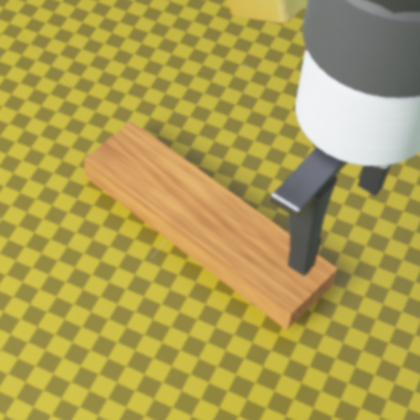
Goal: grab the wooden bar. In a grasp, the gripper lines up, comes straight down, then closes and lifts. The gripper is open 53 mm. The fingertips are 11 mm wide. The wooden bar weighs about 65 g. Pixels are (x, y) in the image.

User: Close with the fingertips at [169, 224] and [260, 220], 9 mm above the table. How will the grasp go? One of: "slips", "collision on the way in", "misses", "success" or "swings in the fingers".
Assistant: collision on the way in
